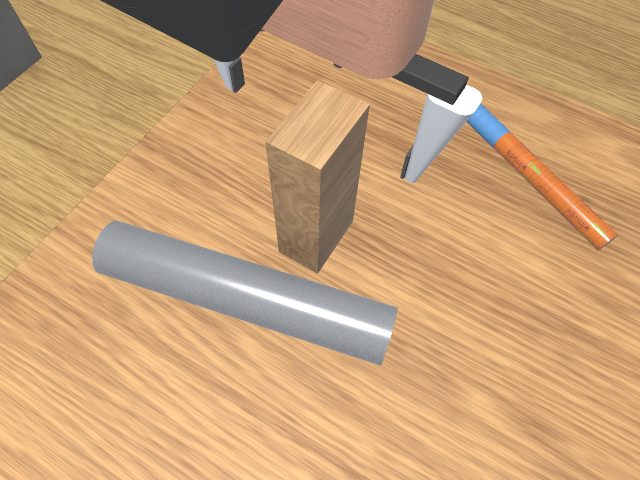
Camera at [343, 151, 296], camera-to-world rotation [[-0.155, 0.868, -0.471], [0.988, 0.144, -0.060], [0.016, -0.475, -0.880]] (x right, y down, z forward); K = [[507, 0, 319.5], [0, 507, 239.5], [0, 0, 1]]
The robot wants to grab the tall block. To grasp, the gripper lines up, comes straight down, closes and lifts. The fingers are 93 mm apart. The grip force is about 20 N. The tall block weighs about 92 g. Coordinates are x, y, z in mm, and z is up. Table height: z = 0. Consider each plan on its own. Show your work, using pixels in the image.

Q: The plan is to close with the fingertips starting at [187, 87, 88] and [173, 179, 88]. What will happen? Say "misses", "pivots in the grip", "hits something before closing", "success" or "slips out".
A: Open fingertips: [237, 150] and [418, 152]
Their height above the table: 88 mm
Way in: clear.
The fingers overlap it by 24 mm from their tips.
Width at the pads: 39 mm
Once gripped, the pads press on it about 20° from head-on.
Weight: about 92 g
Center of mass: [317, 189], 2 mm horizontally from the middle of where it's gripped
The pads can hold that.
Answer: success

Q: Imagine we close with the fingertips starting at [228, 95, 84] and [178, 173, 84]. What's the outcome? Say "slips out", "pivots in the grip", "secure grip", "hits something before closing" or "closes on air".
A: Open fingertips: [235, 225] and [405, 163]
Their height above the table: 84 mm
Way in: clear.
The fingers overlap it by 28 mm from their tips.
They meet a corner or a slope.
That's too steep for friction to hold.
Answer: slips out

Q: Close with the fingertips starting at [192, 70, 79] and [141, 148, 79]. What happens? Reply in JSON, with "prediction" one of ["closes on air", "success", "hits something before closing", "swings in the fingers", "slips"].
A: Open fingertips: [206, 163] and [364, 110]
Their height above the table: 79 mm
Way in: clear.
The fingers overlap it by 33 mm from their tips.
They meet a corner or a slope.
That's too steep for friction to hold.
Answer: {"prediction": "slips"}

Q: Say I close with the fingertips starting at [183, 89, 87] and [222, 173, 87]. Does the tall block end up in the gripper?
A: Open fingertips: [243, 145] and [398, 233]
Their height above the table: 87 mm
Way in: clear.
The fingers overlap it by 25 mm from their tips.
Width at the pads: 31 mm
Once gripped, the pads press on it about 5° from head-on.
Weight: about 92 g
Center of mass: [317, 189], 17 mm horizontally from the middle of where it's gripped
The pads can hold that.
Answer: Yes

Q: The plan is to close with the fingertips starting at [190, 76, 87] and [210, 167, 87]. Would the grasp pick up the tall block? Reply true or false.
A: Open fingertips: [217, 153] and [389, 210]
Their height above the table: 87 mm
Way in: clear.
The fingers overlap it by 25 mm from their tips.
Width at the pads: 30 mm
Once gripped, the pads press on it about 5° from head-on.
Weight: about 92 g
Center of mass: [317, 189], 20 mm horizontally from the middle of where it's gripped
The pads can hold that.
Answer: true
